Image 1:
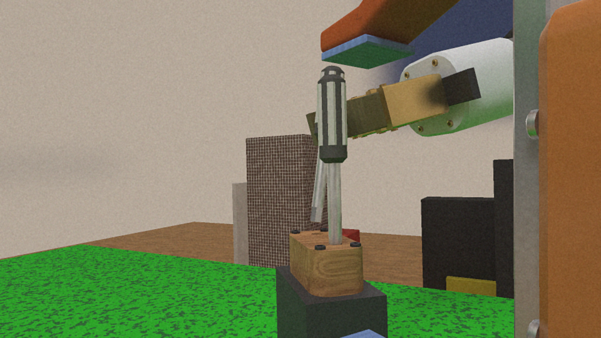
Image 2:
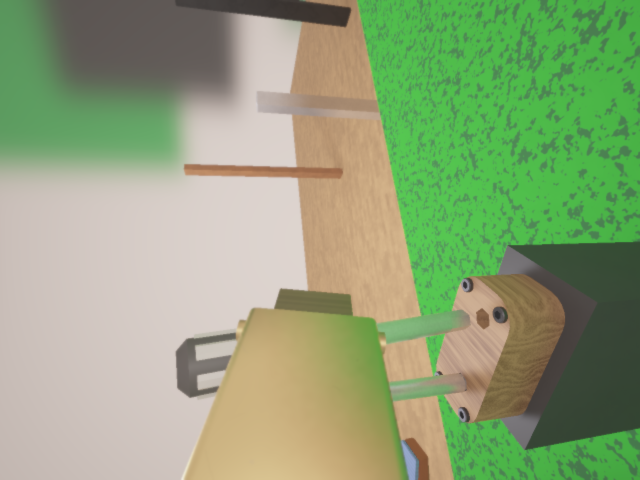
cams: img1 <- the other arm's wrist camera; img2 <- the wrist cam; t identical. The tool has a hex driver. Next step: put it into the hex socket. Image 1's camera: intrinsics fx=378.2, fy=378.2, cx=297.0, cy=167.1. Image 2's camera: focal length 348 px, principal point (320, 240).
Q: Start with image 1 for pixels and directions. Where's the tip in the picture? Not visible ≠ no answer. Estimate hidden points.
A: (315, 222)

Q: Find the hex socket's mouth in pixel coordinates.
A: (317, 233)

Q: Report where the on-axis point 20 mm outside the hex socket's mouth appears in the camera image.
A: (316, 203)

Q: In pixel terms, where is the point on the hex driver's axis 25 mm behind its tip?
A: (320, 184)

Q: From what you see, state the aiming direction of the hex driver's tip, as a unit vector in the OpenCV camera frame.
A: [-0.12, 0.99, -0.09]

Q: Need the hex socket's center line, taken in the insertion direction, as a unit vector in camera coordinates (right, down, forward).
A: [0.03, 1.00, 0.00]

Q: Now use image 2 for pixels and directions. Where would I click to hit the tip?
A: (464, 319)

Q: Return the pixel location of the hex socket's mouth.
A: (482, 318)

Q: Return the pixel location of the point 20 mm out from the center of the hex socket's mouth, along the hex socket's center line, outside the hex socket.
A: (437, 322)

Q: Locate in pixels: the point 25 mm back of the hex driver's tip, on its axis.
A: (412, 328)

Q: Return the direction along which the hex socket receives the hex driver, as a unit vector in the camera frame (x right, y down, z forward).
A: [0.97, -0.02, 0.23]

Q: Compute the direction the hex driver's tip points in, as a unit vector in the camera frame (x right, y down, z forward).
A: [0.92, -0.04, 0.39]

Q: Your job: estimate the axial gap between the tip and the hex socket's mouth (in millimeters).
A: 7.7

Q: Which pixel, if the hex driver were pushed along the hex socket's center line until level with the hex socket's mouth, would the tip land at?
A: (481, 317)

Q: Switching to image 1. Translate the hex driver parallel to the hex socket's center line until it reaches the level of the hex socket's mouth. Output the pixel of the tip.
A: (316, 233)

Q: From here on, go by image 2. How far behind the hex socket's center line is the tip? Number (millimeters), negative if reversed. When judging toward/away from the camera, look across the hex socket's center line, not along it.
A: 0.8

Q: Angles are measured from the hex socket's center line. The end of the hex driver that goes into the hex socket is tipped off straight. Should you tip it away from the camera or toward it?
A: toward

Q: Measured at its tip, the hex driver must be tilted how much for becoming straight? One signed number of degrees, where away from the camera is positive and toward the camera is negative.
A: -9°

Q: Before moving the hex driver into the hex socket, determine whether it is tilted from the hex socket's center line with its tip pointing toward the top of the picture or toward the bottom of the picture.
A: up

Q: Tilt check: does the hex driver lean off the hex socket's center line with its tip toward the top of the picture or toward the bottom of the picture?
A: up
